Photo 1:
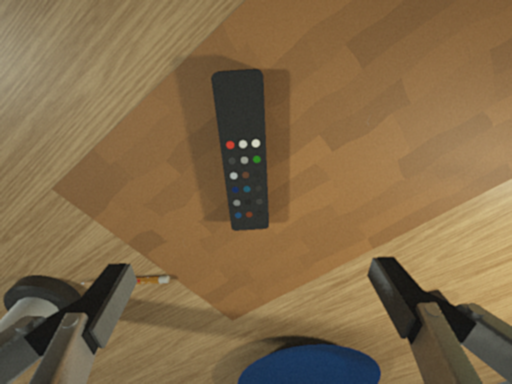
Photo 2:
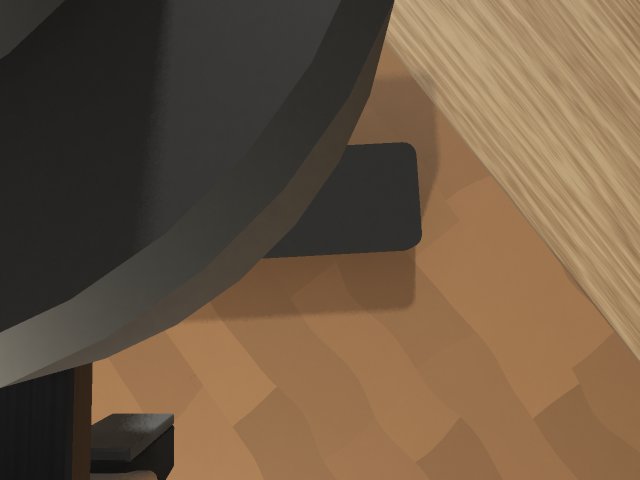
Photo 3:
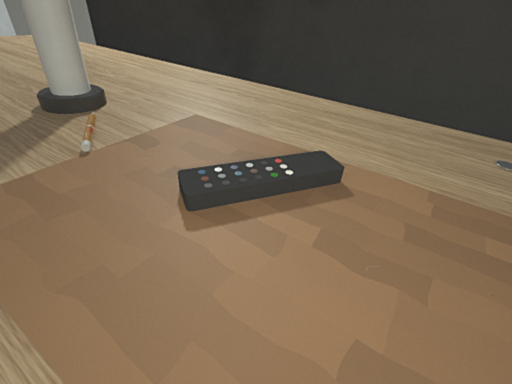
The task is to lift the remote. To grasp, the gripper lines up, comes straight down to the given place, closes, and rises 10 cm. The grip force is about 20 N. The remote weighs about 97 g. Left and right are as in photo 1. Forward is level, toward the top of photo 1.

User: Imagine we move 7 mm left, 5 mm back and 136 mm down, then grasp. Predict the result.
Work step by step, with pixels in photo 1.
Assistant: Open fingertips: [187, 164] and [299, 162]
Their height above the table: 23 mm
Way in: clear.
Between the pads: nothing. They close 5 mm short of it.
Answer: The fingers miss it, and close on air.
